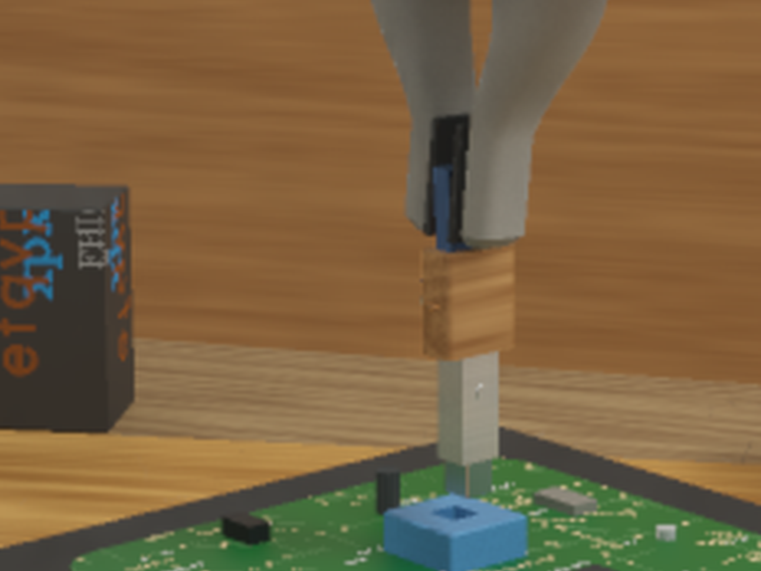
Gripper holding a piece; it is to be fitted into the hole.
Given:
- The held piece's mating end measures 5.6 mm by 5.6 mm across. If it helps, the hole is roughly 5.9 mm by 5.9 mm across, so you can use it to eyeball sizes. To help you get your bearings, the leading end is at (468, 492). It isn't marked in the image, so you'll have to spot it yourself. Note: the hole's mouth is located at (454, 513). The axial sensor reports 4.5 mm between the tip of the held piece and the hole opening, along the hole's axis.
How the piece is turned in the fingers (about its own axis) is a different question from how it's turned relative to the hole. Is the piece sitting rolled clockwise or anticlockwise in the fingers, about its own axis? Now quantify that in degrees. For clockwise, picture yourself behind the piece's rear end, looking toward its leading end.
Can't tell exactly from this view: somewhere between 9° clockwise and 36° anticlockwise. I'd look again from closer, or from another side.

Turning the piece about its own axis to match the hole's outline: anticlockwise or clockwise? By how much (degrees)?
Hard to tell from this view: probably between 13° clockwise and 32° anticlockwise. A closer look or another angle would help.

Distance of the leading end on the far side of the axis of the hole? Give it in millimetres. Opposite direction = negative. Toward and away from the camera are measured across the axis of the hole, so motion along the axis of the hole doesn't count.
-2.8

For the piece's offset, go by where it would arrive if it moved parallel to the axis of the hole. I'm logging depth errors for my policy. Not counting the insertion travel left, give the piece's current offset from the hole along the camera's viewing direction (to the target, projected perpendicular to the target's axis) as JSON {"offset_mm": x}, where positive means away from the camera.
{"offset_mm": -2.8}

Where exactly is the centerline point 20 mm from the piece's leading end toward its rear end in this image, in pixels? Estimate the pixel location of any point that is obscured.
(468, 376)

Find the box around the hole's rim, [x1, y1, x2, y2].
[428, 505, 480, 520]

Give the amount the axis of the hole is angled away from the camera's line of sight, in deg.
72

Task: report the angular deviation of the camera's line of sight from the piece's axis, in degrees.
72

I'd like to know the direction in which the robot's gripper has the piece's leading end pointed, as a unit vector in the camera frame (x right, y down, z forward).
[0.05, 0.98, 0.21]

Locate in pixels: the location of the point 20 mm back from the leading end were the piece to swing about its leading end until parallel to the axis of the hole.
(468, 376)

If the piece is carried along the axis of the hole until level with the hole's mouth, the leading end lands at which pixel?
(468, 518)
